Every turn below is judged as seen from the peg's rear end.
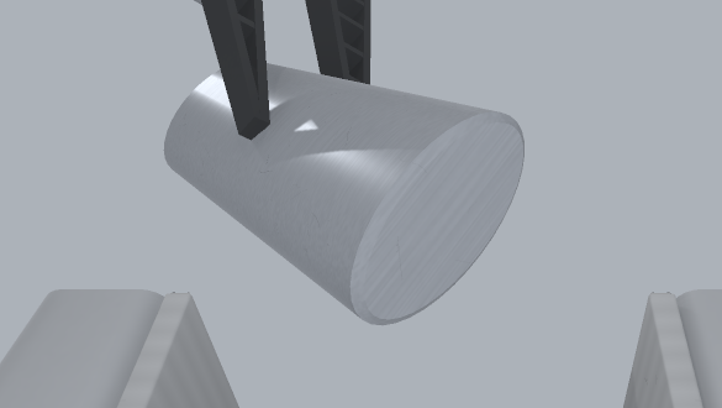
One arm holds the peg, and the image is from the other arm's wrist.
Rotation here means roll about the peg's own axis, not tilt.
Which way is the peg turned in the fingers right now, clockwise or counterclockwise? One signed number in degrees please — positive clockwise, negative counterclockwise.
-17
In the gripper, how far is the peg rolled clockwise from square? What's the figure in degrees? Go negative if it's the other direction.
-17
